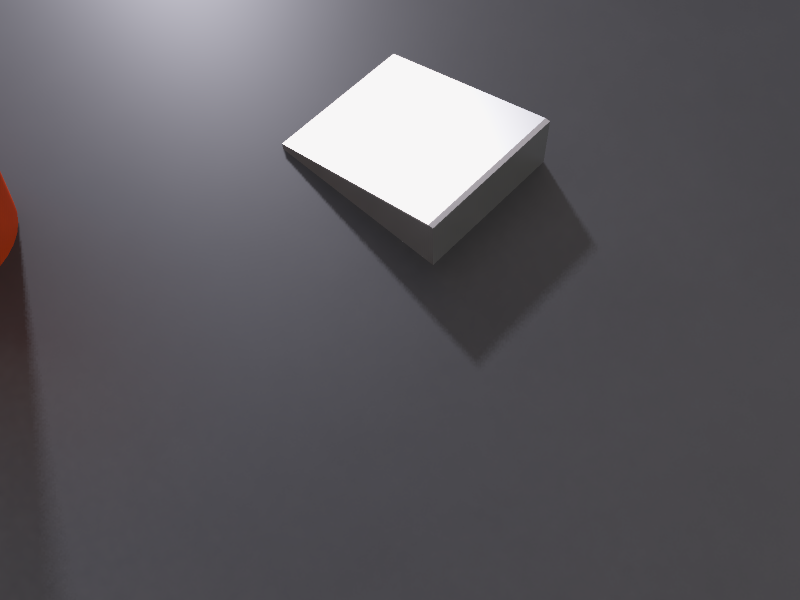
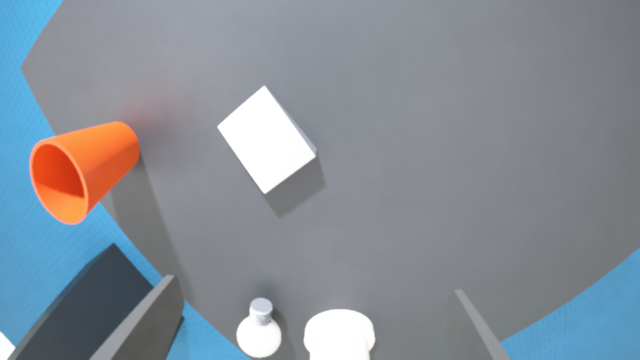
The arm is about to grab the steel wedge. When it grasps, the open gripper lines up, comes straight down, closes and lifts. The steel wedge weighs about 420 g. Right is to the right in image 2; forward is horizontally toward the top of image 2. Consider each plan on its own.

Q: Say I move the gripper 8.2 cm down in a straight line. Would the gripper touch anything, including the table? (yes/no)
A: no

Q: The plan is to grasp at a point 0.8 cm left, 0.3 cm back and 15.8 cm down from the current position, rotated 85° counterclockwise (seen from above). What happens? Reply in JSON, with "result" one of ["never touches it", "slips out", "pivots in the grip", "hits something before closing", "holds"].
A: {"result": "never touches it"}

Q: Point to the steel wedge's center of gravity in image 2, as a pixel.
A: [271, 146]

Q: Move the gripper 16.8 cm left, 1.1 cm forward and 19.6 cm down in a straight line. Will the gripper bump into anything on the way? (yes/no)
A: yes
